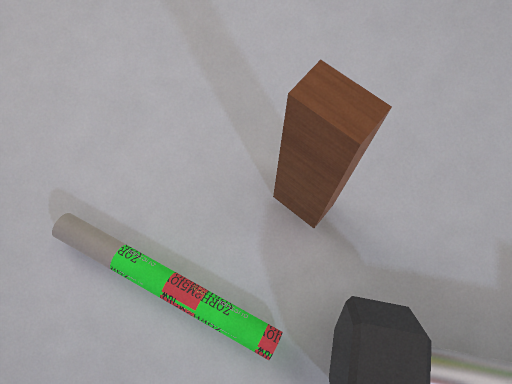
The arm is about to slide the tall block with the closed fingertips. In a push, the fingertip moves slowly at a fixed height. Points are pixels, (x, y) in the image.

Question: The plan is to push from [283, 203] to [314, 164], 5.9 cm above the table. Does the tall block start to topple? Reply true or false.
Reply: true
